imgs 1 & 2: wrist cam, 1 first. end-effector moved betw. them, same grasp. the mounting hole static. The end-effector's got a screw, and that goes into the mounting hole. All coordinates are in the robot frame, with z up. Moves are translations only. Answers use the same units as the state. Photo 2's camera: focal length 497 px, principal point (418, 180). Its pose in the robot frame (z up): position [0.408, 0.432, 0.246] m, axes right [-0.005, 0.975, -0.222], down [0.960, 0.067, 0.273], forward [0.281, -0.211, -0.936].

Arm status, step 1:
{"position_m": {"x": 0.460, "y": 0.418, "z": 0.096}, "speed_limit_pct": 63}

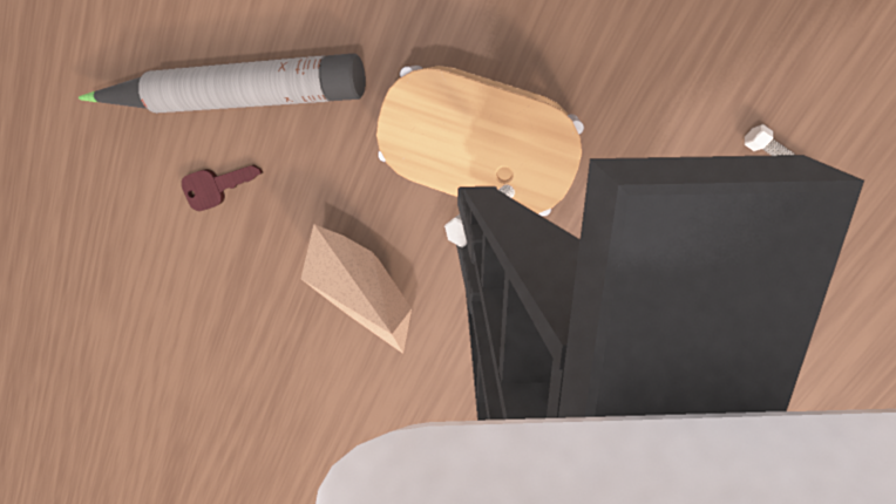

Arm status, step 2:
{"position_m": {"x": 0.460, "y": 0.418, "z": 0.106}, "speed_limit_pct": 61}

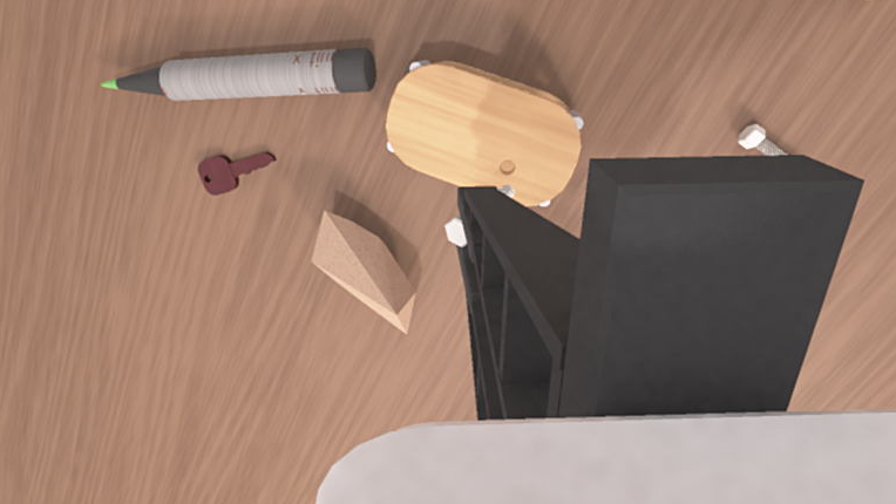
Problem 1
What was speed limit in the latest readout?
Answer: 61%
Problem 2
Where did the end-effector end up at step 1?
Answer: {"x": 0.460, "y": 0.418, "z": 0.096}
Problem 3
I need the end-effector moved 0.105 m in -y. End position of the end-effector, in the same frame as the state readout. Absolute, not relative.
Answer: {"x": 0.460, "y": 0.313, "z": 0.106}
